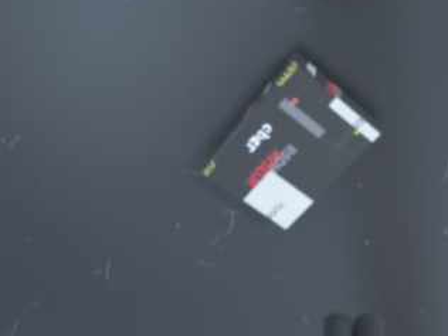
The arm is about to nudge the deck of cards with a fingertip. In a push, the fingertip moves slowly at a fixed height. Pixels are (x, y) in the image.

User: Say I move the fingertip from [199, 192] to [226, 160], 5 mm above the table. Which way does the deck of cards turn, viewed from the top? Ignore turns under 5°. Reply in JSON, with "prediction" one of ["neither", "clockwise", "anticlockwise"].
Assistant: {"prediction": "clockwise"}
